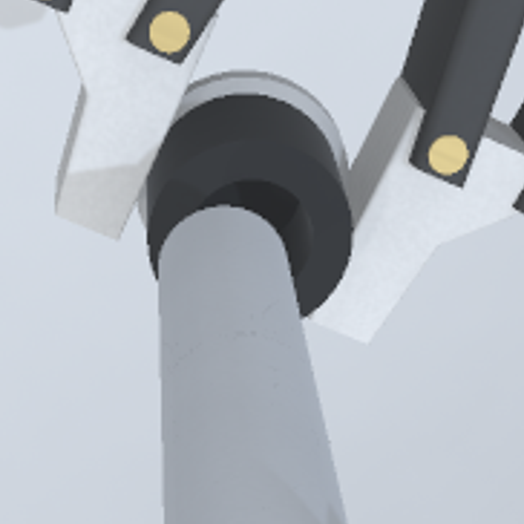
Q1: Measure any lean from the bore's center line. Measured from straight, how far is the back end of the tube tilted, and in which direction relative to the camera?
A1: 3°, toward the camera
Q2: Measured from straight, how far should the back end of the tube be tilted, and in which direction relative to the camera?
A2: 3°, away from the camera
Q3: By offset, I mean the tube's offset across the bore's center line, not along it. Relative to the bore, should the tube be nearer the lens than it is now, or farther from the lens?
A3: Farther
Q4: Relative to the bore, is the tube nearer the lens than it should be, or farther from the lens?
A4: Nearer
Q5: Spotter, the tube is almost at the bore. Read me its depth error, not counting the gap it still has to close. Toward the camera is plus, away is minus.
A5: +2.5 mm
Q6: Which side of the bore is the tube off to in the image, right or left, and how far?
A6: Left, 3.5 mm
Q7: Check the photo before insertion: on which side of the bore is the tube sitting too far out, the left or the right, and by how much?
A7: The left, 3.5 mm
